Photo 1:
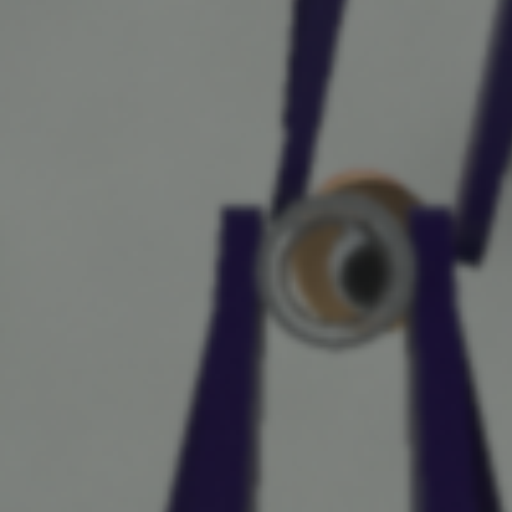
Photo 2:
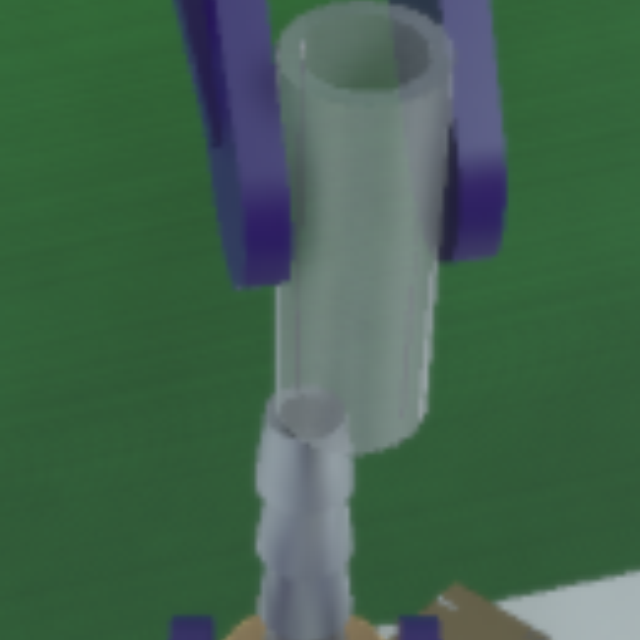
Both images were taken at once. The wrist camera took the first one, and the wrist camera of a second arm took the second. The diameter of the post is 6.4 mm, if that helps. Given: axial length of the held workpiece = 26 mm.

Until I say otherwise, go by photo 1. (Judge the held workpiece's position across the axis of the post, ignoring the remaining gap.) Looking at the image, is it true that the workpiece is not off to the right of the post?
Yes
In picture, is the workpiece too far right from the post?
No
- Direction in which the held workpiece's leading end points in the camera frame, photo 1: [0.01, 0.12, 0.99]
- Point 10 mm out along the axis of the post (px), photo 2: (305, 284)
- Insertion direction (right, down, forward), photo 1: [0.01, 0.05, 1.00]
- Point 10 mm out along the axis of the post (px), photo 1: (377, 285)
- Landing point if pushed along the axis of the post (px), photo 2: (350, 408)
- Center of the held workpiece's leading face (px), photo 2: (350, 402)
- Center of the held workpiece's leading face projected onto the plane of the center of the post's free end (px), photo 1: (335, 273)
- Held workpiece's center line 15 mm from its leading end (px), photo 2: (358, 215)
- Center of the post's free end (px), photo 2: (305, 412)
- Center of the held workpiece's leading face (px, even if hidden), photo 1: (335, 273)
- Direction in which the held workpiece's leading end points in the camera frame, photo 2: [-0.01, 0.67, 0.74]
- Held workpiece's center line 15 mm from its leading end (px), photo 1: (335, 271)
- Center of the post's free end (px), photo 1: (375, 276)
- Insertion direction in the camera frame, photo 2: [0.00, 0.72, 0.69]
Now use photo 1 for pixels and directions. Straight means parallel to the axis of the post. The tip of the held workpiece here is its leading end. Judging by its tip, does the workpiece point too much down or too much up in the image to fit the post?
down
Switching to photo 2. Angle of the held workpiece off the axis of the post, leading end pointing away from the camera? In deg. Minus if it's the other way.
4
